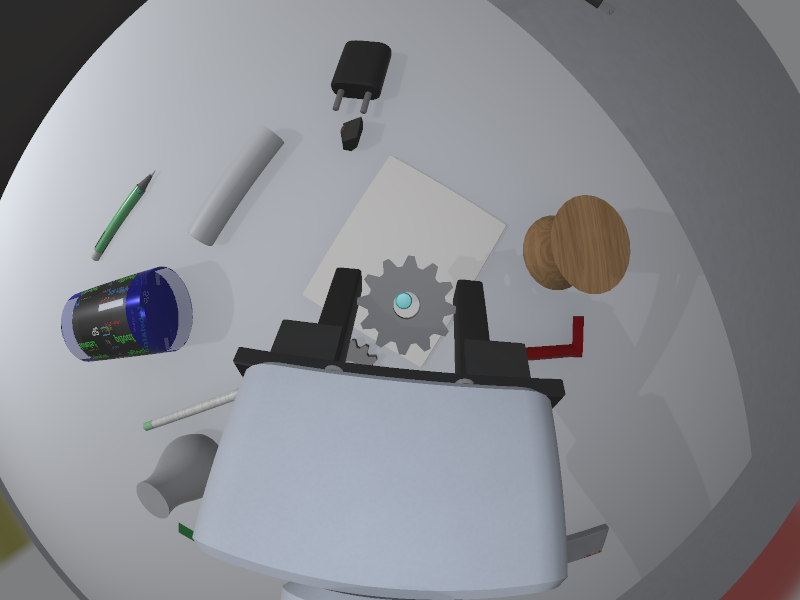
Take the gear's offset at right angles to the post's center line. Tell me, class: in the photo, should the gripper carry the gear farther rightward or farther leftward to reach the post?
It should carry it farther leftward.
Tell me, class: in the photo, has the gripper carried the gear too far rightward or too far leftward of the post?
It has carried it too far rightward.
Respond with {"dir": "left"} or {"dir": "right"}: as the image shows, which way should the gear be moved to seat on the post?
{"dir": "left"}
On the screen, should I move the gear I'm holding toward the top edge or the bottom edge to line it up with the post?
top
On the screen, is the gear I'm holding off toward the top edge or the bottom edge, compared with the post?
bottom
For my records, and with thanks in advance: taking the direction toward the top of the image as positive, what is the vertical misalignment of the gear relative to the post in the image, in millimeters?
-1 mm
